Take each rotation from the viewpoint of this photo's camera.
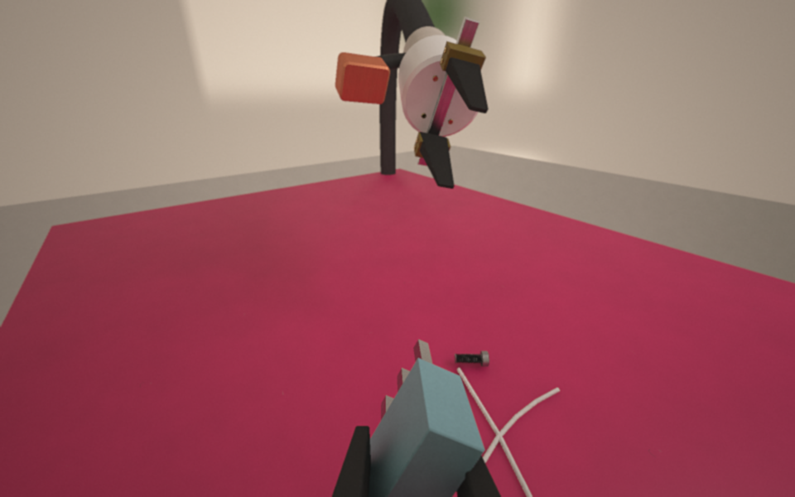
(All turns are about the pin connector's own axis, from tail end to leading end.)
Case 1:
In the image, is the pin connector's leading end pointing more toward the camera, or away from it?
Away
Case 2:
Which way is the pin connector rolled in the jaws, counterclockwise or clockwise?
Clockwise
